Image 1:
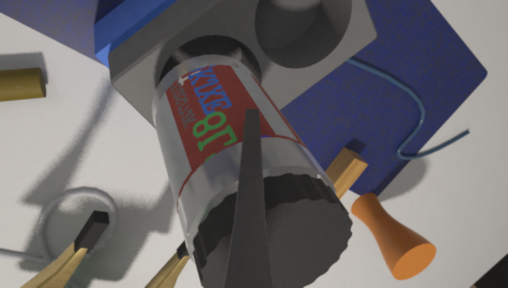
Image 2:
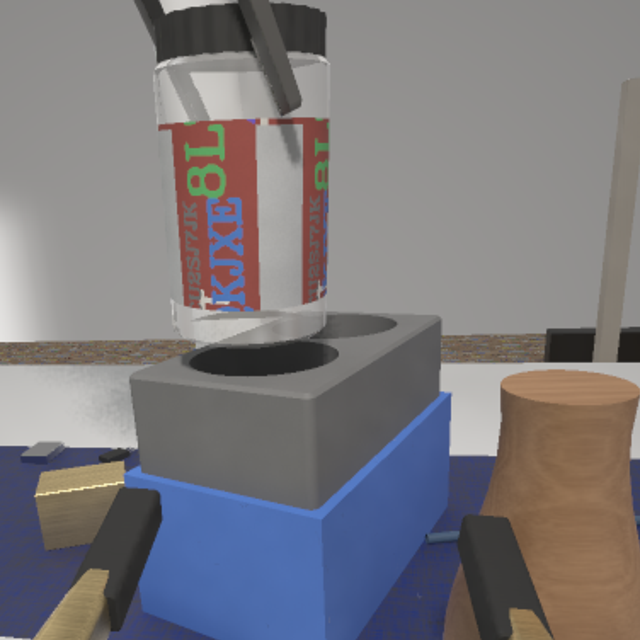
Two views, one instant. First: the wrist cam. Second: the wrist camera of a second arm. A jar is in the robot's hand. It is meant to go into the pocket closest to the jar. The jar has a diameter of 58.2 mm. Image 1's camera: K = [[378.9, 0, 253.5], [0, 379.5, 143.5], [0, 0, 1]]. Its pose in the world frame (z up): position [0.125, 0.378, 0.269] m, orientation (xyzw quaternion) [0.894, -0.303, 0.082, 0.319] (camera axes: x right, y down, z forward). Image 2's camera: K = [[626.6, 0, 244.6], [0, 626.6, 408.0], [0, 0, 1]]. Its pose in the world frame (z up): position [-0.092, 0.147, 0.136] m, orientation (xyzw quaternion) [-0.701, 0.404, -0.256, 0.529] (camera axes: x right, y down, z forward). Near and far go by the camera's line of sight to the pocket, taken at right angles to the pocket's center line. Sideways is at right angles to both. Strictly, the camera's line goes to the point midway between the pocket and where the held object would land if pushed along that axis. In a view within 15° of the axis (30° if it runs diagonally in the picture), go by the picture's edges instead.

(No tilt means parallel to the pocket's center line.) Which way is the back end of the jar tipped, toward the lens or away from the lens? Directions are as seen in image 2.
Toward the lens
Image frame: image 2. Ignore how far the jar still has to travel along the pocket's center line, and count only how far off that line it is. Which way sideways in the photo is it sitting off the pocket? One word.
left
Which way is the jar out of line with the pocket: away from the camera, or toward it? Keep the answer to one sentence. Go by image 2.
It is out of line toward the camera.
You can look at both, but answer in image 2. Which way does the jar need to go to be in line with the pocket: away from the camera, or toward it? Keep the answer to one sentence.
It needs to go away from the camera.
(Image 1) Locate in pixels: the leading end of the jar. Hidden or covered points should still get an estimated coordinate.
(207, 103)
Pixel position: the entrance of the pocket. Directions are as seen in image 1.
(212, 87)
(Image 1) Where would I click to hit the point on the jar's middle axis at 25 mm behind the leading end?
(219, 130)
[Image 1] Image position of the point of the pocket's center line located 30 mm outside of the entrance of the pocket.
(227, 111)
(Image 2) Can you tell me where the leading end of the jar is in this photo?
(249, 327)
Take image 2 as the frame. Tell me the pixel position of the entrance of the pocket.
(263, 356)
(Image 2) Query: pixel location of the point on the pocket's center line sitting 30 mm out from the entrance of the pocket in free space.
(258, 280)
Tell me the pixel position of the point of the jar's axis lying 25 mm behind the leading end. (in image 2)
(247, 261)
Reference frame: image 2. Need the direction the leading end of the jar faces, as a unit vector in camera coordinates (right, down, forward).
[0.03, 0.92, 0.39]
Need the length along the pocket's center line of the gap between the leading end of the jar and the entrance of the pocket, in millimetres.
13.1
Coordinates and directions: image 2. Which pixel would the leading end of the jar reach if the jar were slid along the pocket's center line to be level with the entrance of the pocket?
(252, 360)
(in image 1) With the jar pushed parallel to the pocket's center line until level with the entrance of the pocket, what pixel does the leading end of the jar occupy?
(201, 93)
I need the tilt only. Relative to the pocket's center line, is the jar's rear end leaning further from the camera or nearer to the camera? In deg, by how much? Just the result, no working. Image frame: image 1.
4.5 deg further
